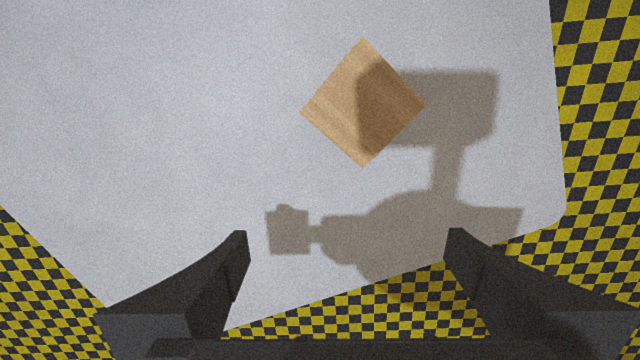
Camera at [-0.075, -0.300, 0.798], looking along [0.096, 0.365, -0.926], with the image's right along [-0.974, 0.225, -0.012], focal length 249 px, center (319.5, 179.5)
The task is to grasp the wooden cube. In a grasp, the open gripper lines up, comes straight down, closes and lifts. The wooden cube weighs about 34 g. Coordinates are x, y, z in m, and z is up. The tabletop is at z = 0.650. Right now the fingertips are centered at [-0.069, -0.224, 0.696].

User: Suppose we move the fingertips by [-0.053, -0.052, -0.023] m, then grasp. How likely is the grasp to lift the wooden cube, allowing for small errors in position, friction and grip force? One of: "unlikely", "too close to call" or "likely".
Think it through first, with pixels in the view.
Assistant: Open fingertips: [330, 110] and [532, 105]
Their height above the table: 0.023 m
Way in: a finger hits the wooden cube at [316, 92].
Answer: unlikely

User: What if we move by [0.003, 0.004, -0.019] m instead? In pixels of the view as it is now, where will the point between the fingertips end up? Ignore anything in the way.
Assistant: [340, 231]

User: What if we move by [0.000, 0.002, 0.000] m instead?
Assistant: [347, 247]

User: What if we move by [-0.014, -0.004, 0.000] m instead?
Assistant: [373, 232]
